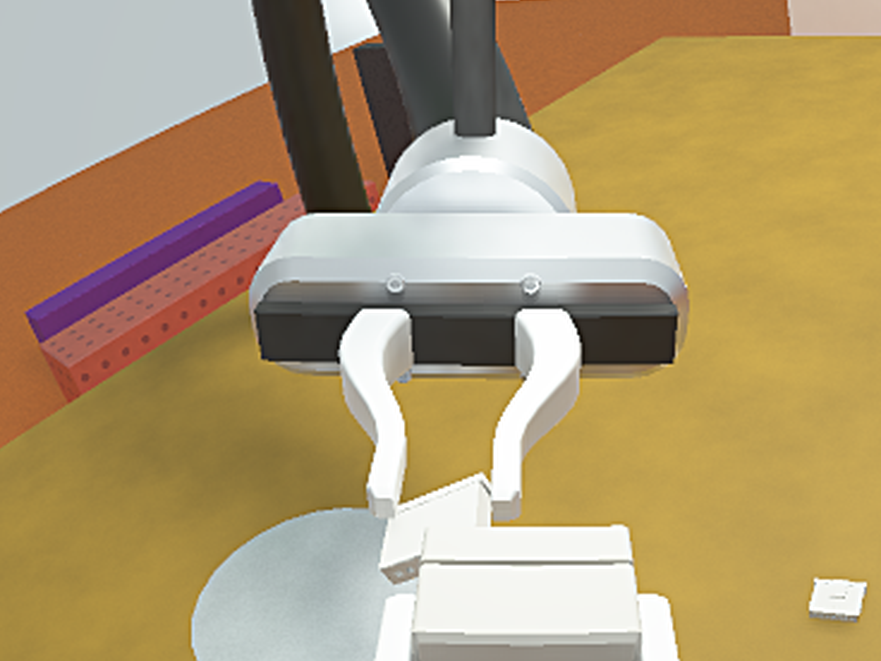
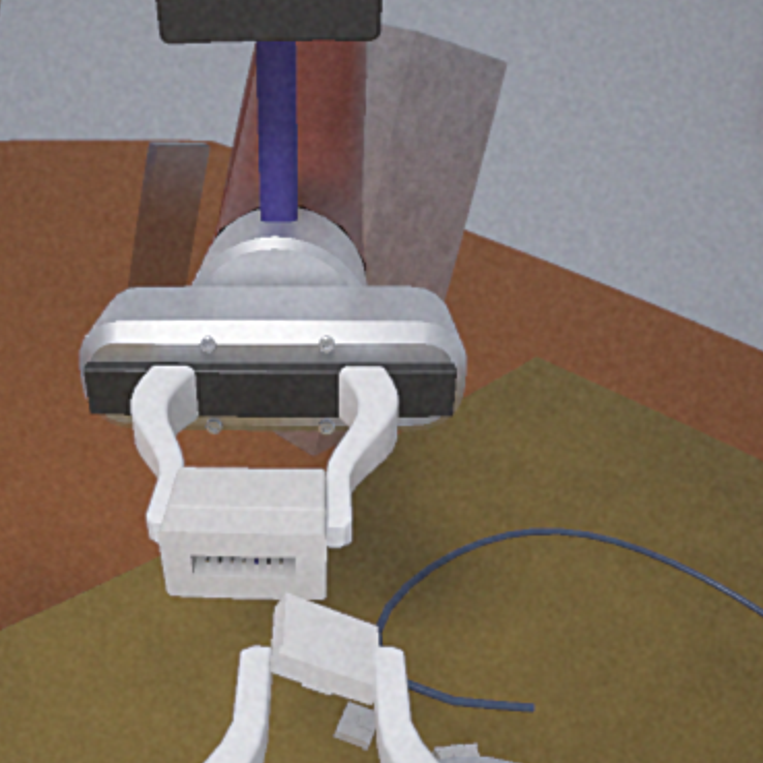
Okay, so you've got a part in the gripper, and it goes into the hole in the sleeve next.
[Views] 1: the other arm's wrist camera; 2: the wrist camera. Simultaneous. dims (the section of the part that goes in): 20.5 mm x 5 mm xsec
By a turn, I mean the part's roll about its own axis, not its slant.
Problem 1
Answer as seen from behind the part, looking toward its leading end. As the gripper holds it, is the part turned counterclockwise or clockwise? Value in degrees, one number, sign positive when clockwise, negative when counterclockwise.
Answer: 29

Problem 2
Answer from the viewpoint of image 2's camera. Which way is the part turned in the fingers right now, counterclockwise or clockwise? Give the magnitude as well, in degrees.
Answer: 29° clockwise

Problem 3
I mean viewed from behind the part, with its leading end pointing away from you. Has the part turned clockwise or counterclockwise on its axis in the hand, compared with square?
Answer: Clockwise

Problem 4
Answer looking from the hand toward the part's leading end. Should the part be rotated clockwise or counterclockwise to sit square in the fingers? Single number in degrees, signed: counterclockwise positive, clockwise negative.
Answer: 29
